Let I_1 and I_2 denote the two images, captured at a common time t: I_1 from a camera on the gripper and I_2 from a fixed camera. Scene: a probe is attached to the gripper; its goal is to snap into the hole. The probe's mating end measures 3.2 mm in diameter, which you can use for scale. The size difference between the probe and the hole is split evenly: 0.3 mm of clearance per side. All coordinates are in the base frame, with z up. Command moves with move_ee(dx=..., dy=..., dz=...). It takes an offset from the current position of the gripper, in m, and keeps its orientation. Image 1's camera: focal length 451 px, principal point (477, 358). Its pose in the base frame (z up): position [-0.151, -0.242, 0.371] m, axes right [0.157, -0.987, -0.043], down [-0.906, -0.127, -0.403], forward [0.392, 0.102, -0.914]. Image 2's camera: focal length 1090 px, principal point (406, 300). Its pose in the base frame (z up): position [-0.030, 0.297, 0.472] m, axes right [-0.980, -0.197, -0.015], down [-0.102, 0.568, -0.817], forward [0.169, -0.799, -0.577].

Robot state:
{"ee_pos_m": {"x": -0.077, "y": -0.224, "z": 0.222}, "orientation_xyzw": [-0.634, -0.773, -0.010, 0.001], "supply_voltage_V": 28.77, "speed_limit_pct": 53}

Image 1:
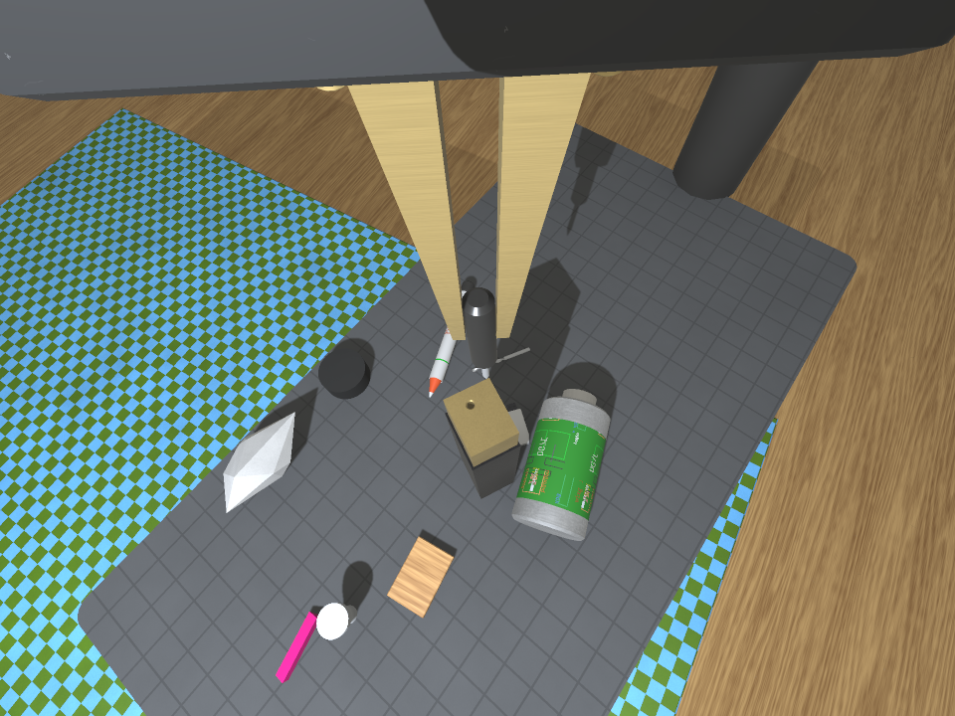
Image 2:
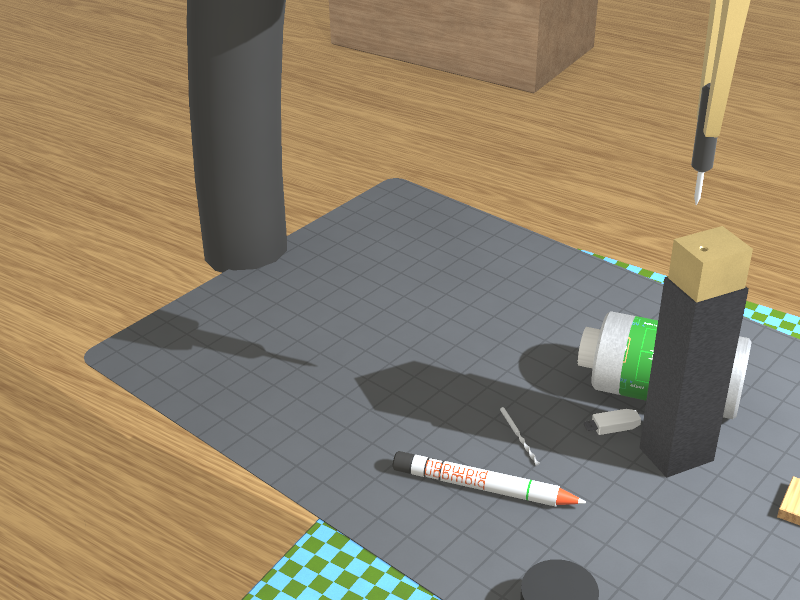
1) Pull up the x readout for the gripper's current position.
-0.077
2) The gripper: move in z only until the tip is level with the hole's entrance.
move_ee(dx=0.000, dy=0.000, dz=-0.022)
